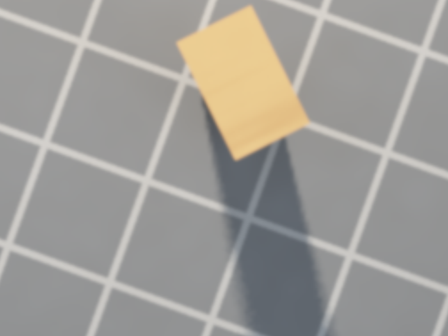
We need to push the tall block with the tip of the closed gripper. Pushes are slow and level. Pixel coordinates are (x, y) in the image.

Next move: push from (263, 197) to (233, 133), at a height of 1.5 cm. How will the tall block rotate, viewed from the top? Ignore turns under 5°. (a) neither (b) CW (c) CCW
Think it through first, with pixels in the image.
In the image, it goes mostly up.
The center of mass is at (240, 90).
The push's line passes left of the center of mass.
Pushing up, left of the center of mass, turns it clockwise.
Answer: b
